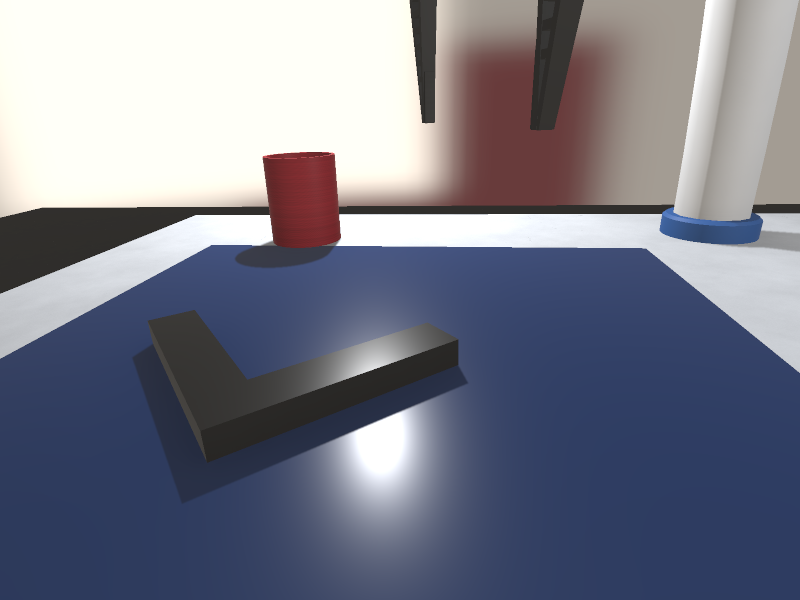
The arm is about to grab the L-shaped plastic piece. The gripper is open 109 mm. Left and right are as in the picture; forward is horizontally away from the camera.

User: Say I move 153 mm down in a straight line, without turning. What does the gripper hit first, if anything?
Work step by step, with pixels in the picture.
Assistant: Path of the gripper's tip: (471, 125) to (464, 422)
Height above the table: 124 mm to -29 mm
After 124 mm, a finger hits the table at (435, 333).
Answer: The table
